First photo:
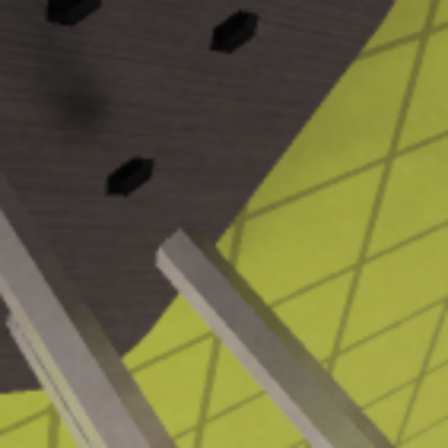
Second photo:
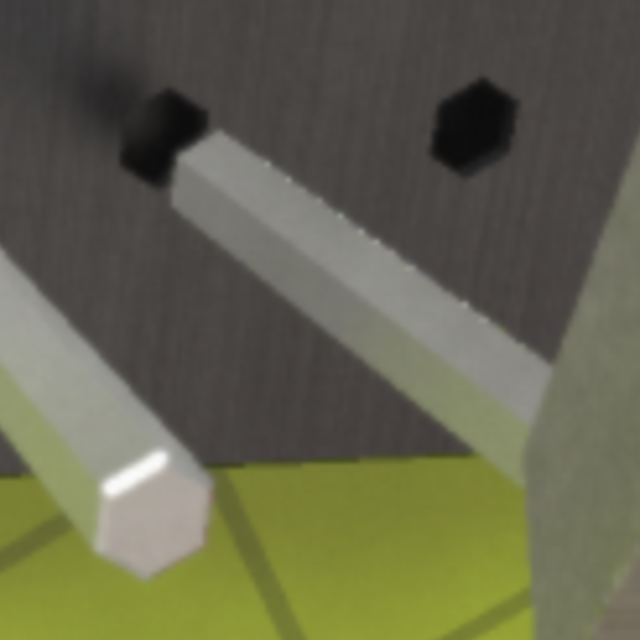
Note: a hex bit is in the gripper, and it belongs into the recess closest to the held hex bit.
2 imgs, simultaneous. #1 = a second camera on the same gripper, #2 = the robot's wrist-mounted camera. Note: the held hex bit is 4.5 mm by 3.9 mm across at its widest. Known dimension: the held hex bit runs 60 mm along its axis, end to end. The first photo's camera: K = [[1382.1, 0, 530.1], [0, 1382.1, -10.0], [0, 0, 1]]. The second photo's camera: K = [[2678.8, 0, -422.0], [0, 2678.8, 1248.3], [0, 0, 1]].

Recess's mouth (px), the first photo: (129, 177)
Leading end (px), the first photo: (175, 244)
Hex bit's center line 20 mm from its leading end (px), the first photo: (321, 410)
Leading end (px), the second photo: (210, 177)
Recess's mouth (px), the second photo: (163, 139)
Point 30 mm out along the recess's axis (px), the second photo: (369, 300)
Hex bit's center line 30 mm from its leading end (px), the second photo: (487, 387)
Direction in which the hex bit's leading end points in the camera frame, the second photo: [-0.19, -0.59, 0.78]
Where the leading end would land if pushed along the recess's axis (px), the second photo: (161, 139)
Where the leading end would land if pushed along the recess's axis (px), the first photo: (129, 178)
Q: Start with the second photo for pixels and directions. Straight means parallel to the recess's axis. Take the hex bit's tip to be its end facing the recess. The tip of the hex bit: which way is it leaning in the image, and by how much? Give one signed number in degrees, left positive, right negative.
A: 4.4°
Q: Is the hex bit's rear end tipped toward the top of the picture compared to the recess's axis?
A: No
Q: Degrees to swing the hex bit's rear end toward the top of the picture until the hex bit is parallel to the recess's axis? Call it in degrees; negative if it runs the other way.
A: 2.5
